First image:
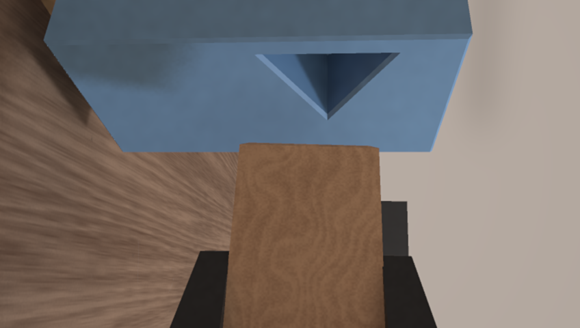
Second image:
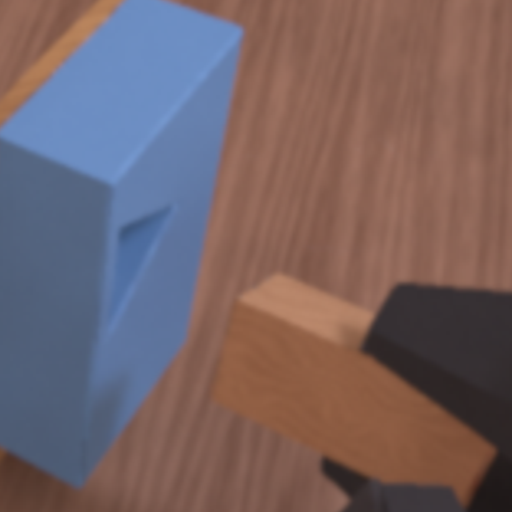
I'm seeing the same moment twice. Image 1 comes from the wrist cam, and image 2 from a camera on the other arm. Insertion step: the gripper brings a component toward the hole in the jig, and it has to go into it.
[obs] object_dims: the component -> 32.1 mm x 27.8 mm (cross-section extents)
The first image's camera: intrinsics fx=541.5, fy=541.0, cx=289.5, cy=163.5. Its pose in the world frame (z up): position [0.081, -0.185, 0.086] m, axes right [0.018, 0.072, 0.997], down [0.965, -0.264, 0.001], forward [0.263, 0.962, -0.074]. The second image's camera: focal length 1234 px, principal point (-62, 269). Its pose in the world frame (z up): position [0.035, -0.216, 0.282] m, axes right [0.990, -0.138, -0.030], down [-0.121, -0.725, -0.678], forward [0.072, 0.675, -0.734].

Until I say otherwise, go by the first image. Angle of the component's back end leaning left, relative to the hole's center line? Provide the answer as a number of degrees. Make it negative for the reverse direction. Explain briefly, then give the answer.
Leading end at (308, 159)
30 mm back along its center line: (305, 279)
If it were straight, that would be at (306, 279)
The difference has a component of 1.0 px left
At about 4.51 px/mm, that's 1.0 / 4.51 = 0.2 mm
Its back end leans asin(0.2 / 30) = 0° that way
Answer: 0

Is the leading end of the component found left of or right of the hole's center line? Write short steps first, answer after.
Leading end at (308, 159), hole at (327, 78)
Gap along the axis ≈ 25.3 mm
Pushed straight in, it lands at (310, 76)
Its miss has a component of 16.5 px left
Scale that way ≈ 3.73 px/mm
Offset = 16.5 / 3.73 = 4.4 mm
Answer: Left

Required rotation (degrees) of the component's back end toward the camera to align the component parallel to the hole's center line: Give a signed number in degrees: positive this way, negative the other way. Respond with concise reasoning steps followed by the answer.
Leading end at (308, 159)
30 mm back along its center line: (305, 279)
If it were straight, that would be at (306, 279)
The difference has a component of 0.3 px away from the camera
At about 1.2 px/mm, that's 0.3 / 1.2 = 0.2 mm
Its back end leans asin(0.2 / 30) = 0° that way
Answer: 0

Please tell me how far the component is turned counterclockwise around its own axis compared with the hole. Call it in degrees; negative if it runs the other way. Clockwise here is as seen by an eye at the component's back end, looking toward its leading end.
-3
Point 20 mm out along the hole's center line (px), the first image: (326, 143)
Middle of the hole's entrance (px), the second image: (136, 257)
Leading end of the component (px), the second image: (238, 322)
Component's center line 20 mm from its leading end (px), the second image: (327, 362)
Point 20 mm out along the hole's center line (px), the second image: (220, 295)
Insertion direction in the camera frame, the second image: [-0.82, -0.40, 0.40]
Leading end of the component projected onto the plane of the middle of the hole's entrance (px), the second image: (132, 274)
